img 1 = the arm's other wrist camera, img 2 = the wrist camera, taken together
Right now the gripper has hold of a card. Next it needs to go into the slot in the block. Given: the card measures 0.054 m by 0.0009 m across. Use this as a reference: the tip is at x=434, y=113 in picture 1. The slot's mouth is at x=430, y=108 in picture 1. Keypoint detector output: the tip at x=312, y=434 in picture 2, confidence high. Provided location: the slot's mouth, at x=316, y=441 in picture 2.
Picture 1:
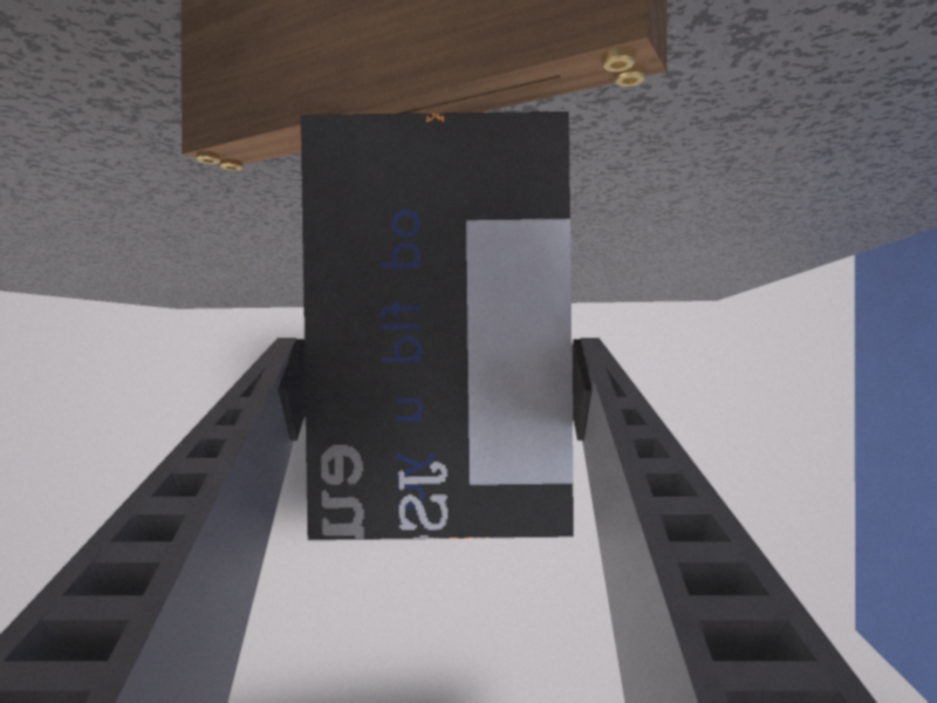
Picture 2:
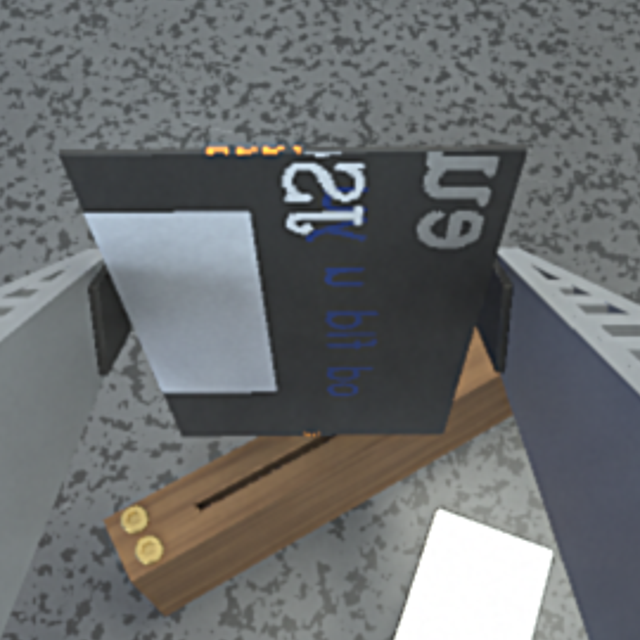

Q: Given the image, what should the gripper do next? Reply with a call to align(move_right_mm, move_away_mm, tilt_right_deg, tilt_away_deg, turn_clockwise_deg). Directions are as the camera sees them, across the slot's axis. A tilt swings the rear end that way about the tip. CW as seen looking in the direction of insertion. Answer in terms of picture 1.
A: align(-0.9, -1.4, -1, 0, -30)
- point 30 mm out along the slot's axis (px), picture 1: x=430, y=259
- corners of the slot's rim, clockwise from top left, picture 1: x=326, y=131, x=553, y=77, x=557, y=80, x=332, y=133
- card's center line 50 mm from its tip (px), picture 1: x=438, y=361
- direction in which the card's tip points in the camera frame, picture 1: [-0.01, -1.00, -0.01]
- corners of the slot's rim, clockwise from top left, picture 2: x=198, y=501, x=422, y=379, x=426, y=385, x=202, y=508
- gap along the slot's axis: 0.4 mm
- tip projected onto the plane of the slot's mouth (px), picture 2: x=312, y=434
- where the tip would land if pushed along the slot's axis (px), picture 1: x=434, y=111
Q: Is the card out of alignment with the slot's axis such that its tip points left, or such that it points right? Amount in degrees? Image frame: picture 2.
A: right, 1°
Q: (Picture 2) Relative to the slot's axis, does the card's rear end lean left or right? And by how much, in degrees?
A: left, 1°
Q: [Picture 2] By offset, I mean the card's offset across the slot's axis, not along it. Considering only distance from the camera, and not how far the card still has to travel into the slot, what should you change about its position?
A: Move it closer to the camera
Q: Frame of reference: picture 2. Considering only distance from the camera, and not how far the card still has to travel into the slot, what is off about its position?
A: It is too far from the camera
